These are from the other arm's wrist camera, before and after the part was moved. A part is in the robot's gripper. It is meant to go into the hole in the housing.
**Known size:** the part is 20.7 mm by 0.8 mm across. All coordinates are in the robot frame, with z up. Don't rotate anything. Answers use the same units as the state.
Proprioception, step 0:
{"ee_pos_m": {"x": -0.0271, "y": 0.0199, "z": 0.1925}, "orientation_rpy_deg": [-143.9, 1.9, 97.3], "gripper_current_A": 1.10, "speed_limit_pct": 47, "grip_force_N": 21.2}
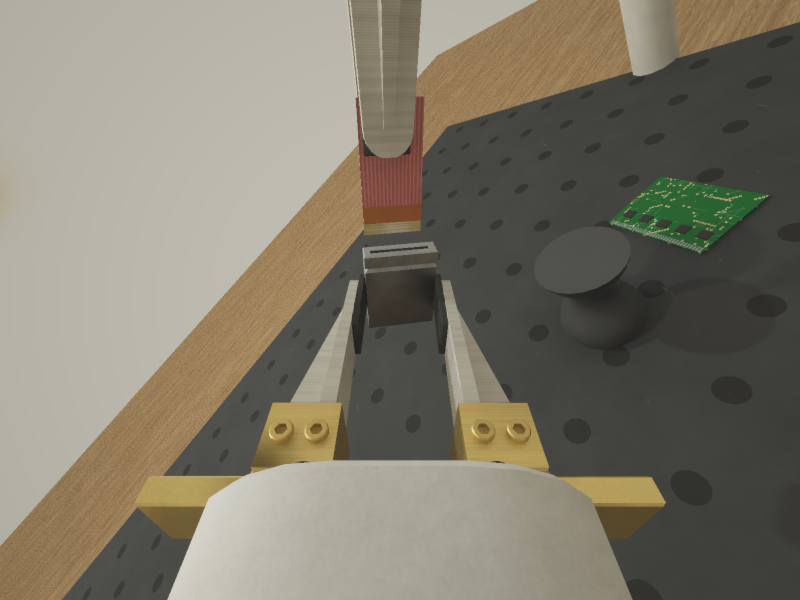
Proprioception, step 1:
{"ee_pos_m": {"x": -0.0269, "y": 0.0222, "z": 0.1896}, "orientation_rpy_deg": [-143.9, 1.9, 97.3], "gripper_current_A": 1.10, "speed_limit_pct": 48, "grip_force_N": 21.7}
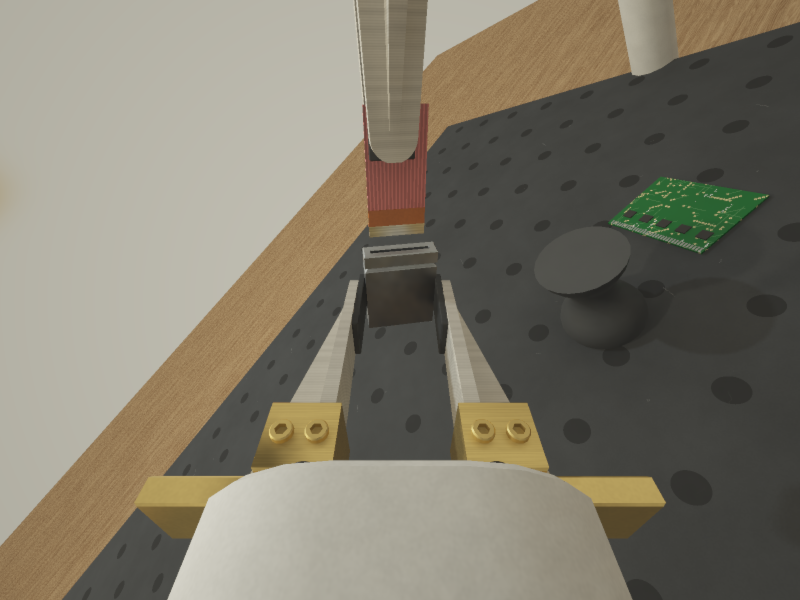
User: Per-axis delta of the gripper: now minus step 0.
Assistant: {"x": 0.0002, "y": 0.0023, "z": -0.0029}

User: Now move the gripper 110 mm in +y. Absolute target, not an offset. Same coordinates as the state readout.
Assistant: {"x": -0.0269, "y": 0.1322, "z": 0.1896}
